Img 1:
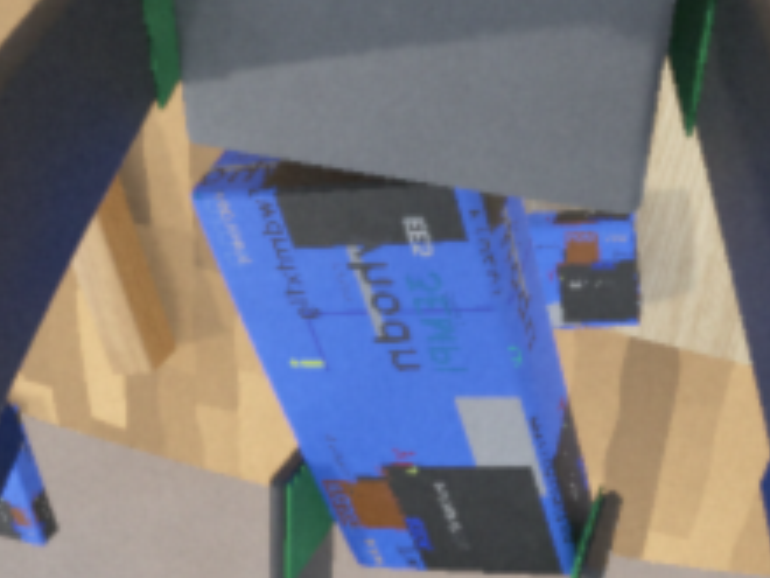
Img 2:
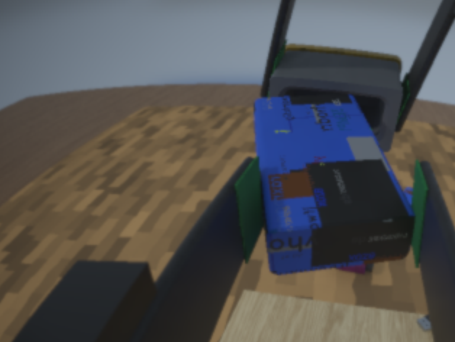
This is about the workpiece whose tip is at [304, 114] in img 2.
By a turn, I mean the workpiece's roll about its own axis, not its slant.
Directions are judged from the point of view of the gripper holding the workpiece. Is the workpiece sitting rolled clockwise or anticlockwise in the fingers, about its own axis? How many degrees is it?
5 degrees clockwise
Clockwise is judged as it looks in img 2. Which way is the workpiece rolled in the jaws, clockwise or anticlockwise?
Clockwise
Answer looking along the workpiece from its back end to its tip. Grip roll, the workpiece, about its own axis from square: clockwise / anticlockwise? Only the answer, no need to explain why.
Clockwise
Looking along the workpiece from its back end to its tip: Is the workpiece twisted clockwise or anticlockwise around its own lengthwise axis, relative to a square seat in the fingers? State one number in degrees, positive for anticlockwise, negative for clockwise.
-5
